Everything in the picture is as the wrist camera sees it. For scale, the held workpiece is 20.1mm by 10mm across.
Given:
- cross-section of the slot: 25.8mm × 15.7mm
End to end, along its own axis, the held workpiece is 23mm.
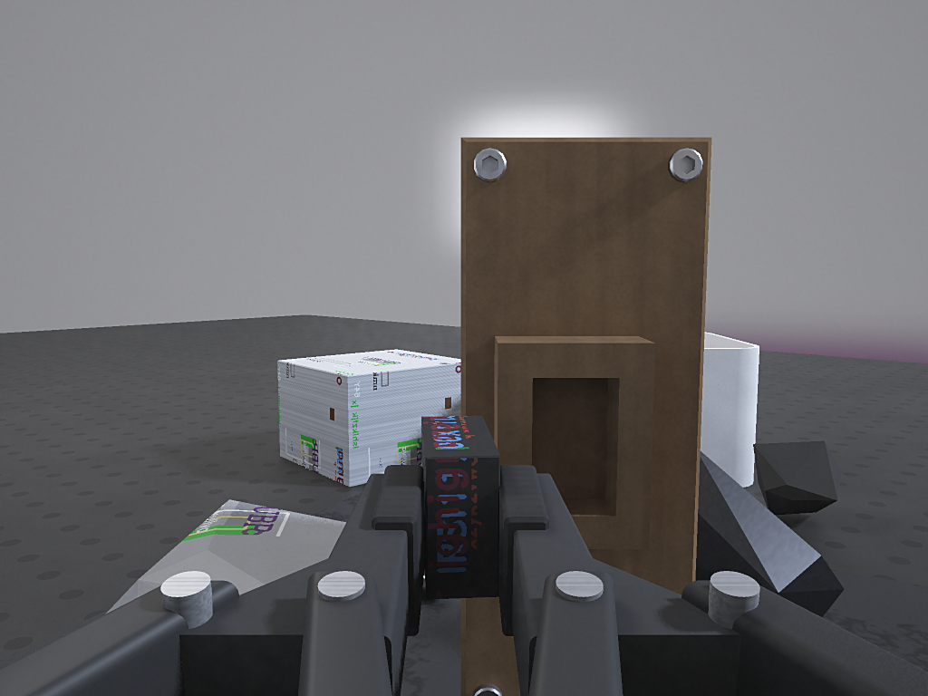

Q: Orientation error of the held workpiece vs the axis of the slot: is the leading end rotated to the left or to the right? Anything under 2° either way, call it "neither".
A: left
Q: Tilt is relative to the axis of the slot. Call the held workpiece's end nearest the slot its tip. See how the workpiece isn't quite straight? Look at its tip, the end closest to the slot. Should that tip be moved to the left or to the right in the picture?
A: Right
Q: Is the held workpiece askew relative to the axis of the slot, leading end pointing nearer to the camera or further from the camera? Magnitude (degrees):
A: nearer, 3°
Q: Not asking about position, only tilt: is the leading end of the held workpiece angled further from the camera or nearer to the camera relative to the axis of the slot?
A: nearer
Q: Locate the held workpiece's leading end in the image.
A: [451, 474]
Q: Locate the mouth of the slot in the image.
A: [574, 447]
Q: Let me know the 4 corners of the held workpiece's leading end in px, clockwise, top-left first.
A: [421, 416], [482, 415], [481, 531], [422, 533]
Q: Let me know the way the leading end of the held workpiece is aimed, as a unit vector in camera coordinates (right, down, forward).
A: [-0.08, -0.14, 0.99]
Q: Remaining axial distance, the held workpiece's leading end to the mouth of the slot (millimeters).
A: 11.7 mm
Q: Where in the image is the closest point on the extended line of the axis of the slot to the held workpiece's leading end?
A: [586, 465]
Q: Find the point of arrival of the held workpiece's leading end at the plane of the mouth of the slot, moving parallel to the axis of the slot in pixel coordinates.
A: [452, 456]
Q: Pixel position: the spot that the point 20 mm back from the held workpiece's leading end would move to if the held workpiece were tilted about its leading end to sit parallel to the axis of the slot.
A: [450, 516]
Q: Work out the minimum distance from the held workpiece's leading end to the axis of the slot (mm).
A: 22.4 mm
